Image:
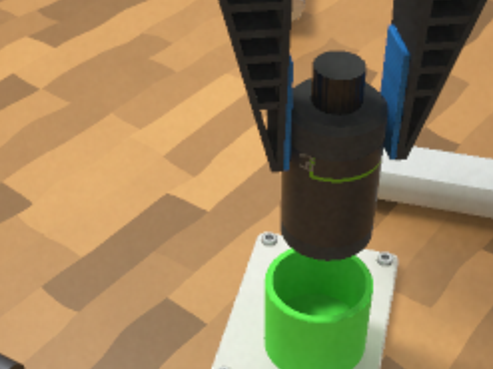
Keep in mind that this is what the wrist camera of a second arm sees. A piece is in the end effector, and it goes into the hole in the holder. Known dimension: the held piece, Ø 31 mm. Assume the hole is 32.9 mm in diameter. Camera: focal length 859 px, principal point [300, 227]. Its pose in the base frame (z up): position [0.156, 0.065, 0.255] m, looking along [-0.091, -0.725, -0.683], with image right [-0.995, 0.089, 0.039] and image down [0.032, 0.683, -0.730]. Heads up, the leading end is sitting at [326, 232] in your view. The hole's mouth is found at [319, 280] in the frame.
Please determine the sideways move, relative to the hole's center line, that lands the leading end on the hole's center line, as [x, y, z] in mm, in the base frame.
[1.8, 4.9, 0.0]

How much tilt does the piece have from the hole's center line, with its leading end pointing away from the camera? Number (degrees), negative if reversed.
0

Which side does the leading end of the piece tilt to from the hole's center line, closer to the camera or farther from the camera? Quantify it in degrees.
0 deg

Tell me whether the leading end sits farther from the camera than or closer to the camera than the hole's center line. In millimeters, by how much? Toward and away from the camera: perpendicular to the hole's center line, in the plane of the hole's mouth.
5 mm farther

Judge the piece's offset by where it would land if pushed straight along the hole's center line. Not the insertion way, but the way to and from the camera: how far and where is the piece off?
5 mm too far from the camera

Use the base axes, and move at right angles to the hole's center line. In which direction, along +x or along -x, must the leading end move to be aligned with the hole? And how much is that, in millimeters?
2 mm +x

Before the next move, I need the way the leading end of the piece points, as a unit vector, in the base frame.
[0.00, 0.00, -1.00]
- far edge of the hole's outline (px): [322, 247]
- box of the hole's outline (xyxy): [272, 247, 366, 316]
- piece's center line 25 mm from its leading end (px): [330, 175]
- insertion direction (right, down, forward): [-0.04, 0.73, 0.68]
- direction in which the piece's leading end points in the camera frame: [-0.04, 0.73, 0.68]
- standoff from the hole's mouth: 18 mm
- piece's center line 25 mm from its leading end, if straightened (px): [330, 175]
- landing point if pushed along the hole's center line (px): [322, 270]
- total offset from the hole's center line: 5 mm
